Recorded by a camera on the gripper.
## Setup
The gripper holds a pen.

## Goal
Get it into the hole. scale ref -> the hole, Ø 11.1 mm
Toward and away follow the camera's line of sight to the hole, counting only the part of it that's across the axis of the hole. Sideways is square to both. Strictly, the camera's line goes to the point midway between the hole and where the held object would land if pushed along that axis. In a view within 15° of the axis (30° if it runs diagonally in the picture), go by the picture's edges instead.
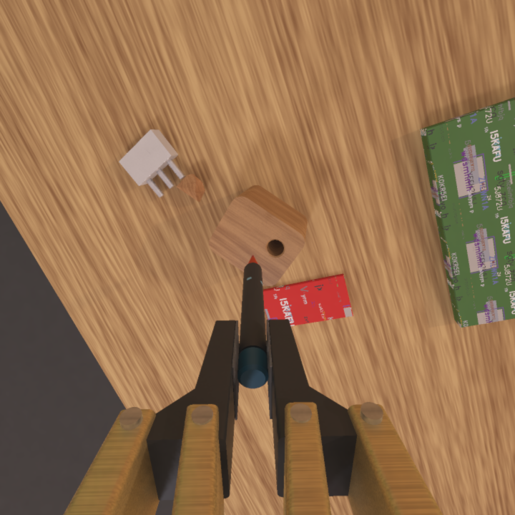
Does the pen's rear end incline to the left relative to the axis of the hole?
No
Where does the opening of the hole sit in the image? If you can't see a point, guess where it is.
[275, 248]
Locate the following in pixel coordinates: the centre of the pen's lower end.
[252, 255]
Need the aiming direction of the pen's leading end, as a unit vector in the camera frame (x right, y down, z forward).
[-0.01, -0.38, 0.92]
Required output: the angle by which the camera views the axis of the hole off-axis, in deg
20
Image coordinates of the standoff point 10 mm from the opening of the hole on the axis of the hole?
[273, 253]
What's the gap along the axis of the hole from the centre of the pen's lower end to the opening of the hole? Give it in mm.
21 mm
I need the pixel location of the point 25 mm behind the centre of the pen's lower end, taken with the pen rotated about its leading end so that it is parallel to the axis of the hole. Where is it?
[243, 272]
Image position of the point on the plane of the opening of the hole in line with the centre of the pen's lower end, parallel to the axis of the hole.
[259, 244]
